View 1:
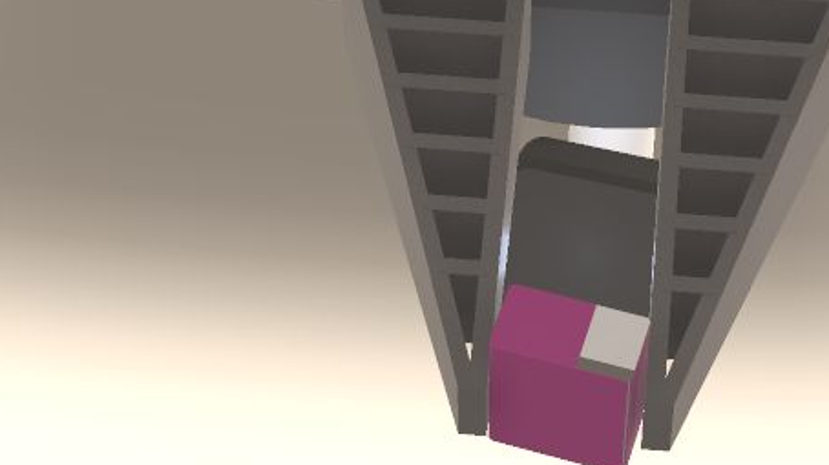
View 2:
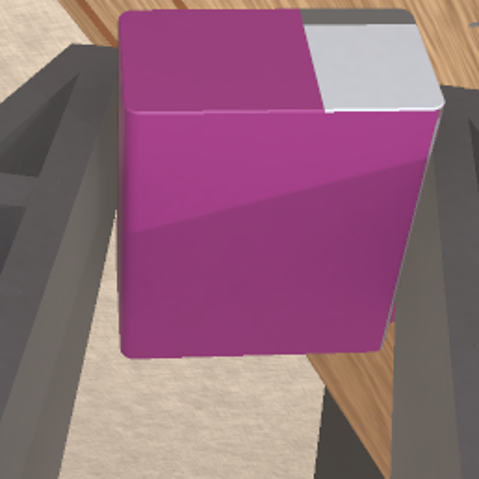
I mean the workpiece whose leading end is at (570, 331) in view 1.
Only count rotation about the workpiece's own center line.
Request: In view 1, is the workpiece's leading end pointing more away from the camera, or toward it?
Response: toward
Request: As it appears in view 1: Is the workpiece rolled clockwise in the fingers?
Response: yes
